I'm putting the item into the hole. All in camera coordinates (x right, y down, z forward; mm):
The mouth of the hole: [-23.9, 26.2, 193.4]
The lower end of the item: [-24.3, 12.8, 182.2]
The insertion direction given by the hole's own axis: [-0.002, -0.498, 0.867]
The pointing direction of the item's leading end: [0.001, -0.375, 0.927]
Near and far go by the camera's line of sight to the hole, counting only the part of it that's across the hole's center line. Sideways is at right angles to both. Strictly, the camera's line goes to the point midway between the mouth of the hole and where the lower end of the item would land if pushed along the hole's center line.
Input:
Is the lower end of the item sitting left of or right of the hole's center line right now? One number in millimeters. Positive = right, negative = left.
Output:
-4
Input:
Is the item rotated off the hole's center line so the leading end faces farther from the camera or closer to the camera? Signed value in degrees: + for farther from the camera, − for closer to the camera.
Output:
8
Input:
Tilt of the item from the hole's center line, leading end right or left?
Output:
right
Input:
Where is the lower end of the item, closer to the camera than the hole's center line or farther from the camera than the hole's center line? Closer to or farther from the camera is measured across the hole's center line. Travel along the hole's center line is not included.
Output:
closer
